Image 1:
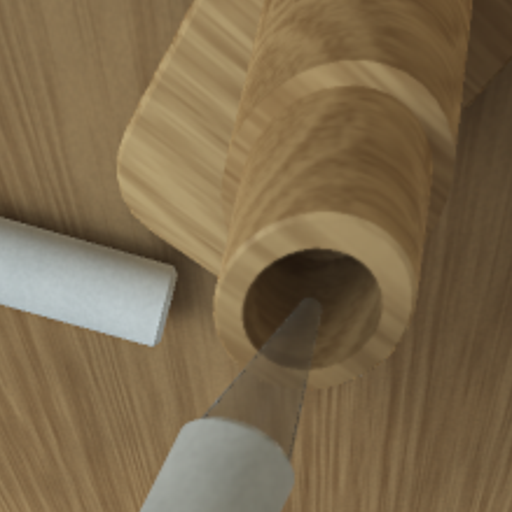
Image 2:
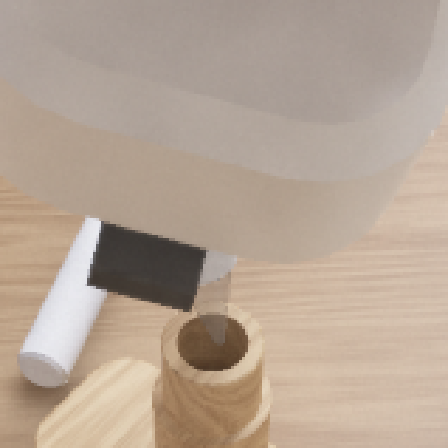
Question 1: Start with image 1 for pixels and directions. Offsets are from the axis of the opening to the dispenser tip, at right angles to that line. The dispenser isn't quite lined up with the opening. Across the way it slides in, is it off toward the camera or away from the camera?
toward
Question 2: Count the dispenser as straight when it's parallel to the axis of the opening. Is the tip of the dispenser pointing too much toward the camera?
Yes
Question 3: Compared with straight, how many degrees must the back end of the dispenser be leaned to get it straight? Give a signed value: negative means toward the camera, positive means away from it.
-12°
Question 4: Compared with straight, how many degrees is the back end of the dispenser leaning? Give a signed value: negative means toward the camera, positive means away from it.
+12°
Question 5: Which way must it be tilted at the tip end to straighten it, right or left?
left
